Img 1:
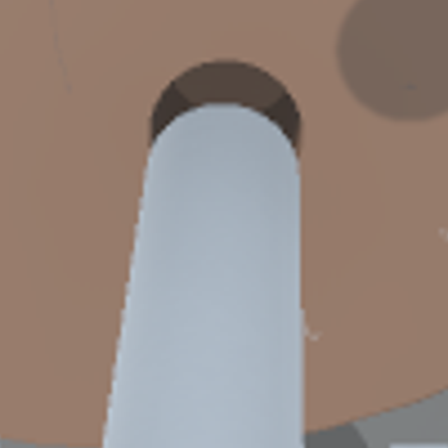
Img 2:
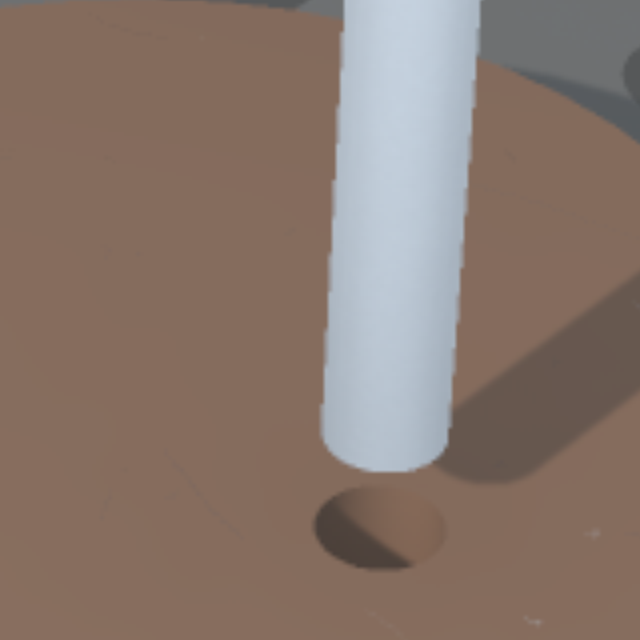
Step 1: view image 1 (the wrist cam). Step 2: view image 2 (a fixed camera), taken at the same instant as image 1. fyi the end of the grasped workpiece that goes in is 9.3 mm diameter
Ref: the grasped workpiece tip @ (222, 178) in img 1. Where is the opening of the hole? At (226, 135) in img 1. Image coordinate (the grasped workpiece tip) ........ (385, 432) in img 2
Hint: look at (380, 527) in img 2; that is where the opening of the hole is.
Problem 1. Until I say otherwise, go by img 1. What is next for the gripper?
It's lined up and straight, so guide it straight in.
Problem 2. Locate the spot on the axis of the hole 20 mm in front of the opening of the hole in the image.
(217, 248)
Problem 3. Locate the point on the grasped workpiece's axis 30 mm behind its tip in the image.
(208, 380)
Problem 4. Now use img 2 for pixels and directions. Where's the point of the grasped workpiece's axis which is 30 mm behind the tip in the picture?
(407, 89)
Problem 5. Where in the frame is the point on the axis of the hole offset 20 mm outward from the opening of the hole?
(394, 310)
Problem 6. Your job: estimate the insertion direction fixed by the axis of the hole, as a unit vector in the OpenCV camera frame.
[-0.06, 0.84, 0.53]
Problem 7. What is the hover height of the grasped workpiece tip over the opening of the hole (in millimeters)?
8.8 mm
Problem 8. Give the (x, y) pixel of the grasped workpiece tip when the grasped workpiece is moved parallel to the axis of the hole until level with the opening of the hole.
(379, 525)
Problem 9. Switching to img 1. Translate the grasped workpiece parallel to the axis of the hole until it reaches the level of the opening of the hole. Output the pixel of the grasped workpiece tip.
(226, 132)
